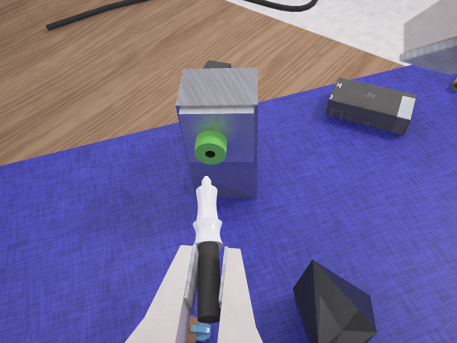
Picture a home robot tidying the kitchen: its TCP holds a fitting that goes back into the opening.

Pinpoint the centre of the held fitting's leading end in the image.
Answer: (206, 177)

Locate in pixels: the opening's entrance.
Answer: (210, 154)

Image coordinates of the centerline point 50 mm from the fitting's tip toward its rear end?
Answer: (208, 266)

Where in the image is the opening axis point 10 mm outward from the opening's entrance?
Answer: (208, 167)

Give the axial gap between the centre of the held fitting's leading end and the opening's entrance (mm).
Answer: 21.1 mm

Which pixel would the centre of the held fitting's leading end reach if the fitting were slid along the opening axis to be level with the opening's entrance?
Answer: (209, 147)

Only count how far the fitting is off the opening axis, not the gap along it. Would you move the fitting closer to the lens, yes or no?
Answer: No

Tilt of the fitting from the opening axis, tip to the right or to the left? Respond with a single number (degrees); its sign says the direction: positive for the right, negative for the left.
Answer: -6

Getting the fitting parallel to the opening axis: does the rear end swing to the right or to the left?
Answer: left
